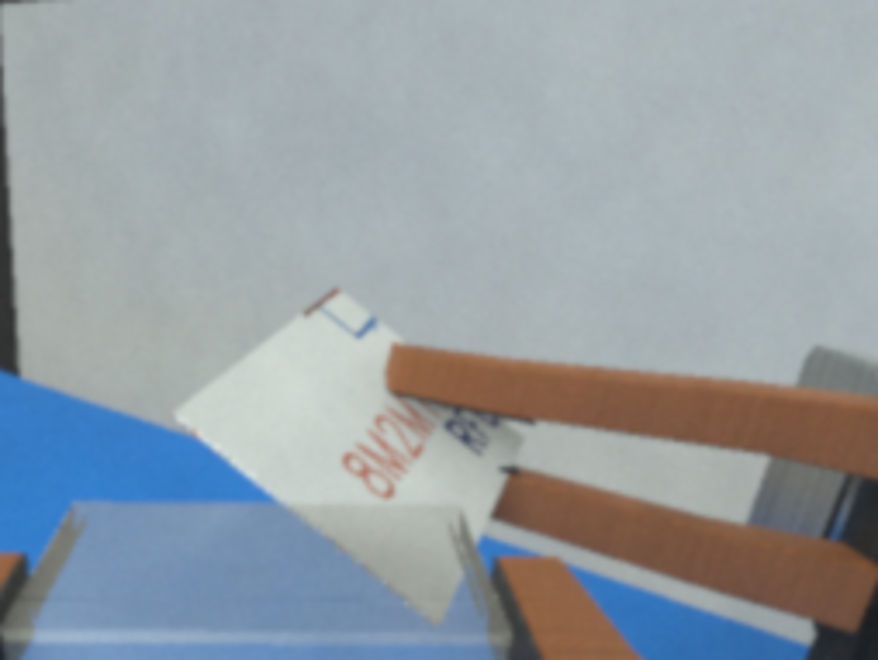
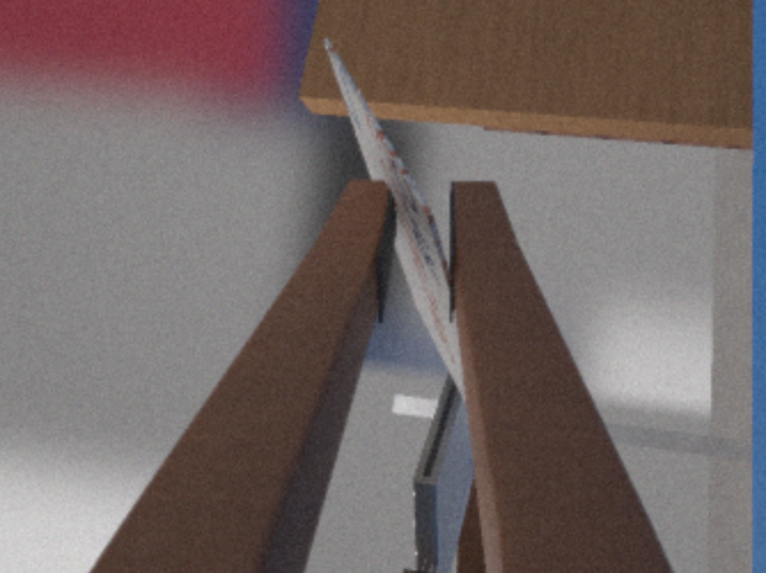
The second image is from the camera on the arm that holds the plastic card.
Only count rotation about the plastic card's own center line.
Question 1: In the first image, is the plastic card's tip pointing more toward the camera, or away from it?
Toward
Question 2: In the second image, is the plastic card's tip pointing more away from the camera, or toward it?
Away
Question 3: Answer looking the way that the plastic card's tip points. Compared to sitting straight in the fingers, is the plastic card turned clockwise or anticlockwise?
Anticlockwise
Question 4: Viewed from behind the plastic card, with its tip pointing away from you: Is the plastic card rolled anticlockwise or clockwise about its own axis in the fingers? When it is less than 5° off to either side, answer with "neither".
Anticlockwise
